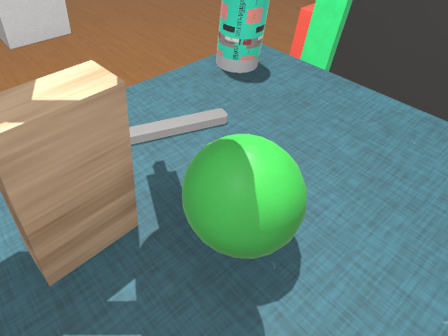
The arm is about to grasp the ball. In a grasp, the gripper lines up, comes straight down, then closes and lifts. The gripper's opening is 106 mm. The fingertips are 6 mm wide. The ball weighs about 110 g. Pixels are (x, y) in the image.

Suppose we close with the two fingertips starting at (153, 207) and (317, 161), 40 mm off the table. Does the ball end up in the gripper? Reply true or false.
true
